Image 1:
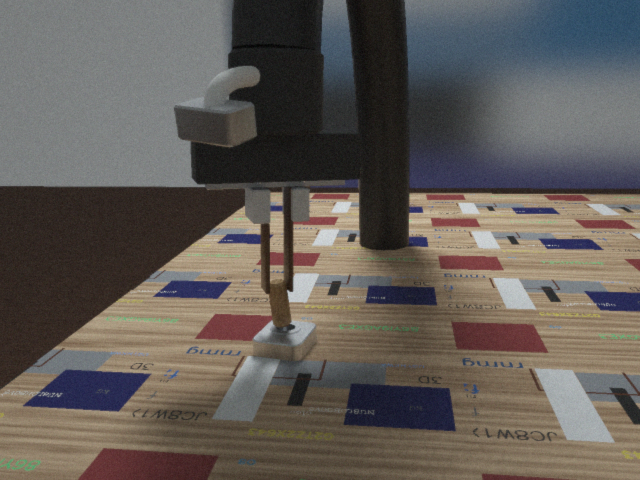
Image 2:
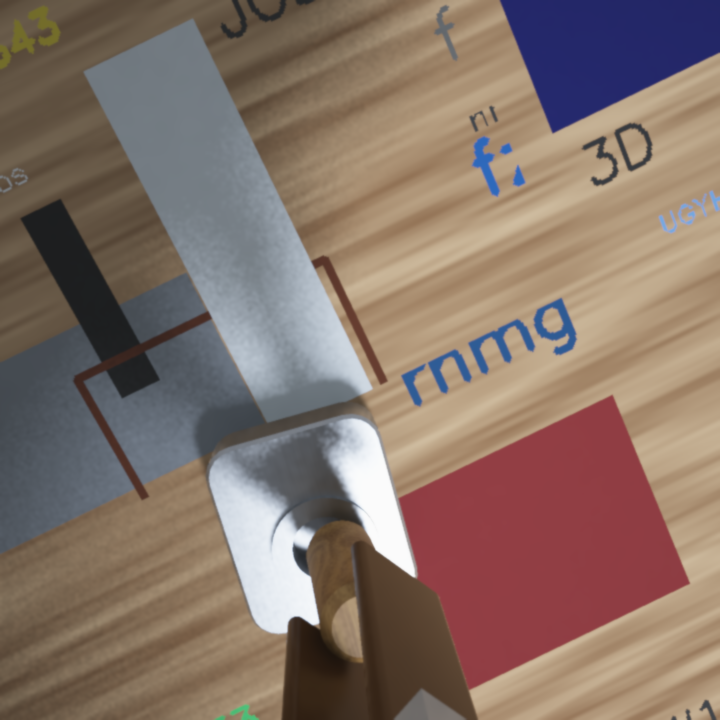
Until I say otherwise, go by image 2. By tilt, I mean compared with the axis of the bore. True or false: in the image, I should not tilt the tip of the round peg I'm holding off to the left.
True
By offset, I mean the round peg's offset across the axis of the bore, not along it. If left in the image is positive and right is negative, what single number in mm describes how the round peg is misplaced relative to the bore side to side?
-3 mm
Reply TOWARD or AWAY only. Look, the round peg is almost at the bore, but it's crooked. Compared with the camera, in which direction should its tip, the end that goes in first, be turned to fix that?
TOWARD
